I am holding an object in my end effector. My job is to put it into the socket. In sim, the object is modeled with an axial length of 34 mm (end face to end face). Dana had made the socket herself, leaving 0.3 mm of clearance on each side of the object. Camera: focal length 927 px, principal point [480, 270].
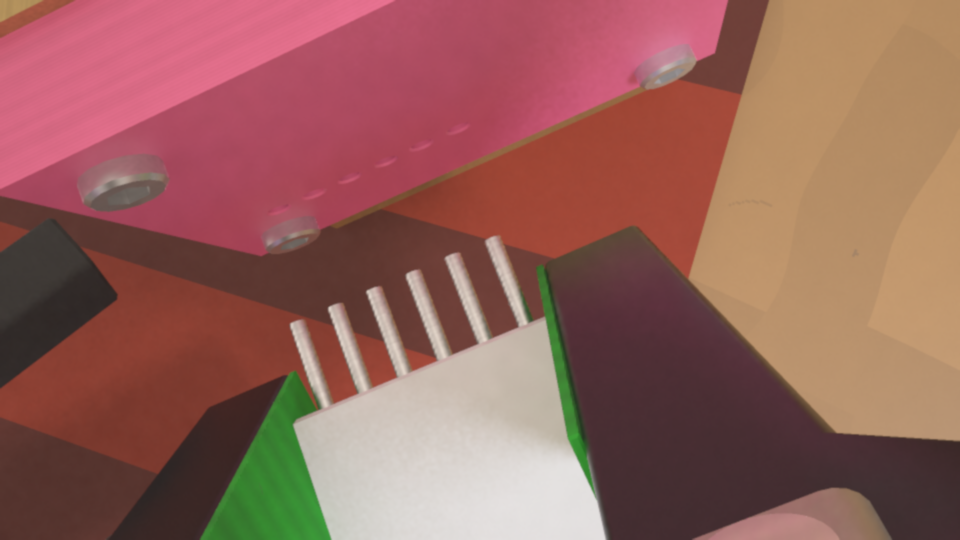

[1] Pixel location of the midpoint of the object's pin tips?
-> [393, 281]
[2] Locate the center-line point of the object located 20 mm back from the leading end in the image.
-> [481, 519]
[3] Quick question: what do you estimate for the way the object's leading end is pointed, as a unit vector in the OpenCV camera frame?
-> [-0.36, -0.91, 0.21]
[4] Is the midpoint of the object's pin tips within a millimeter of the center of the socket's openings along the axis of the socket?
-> no
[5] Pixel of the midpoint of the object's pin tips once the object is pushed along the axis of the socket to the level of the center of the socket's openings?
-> [346, 162]
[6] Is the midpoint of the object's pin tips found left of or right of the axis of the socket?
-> left
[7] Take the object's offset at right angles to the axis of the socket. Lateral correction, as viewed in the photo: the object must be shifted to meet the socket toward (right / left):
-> Right
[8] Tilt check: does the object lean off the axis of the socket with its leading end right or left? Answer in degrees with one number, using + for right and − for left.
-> 1
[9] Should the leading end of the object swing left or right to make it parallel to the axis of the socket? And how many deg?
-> left, 1°
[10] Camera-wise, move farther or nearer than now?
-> Farther
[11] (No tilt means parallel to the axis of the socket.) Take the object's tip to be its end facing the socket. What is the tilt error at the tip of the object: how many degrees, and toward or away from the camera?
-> 4° away from the camera
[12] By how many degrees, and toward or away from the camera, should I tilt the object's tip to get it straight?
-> 4 degrees, toward the camera.
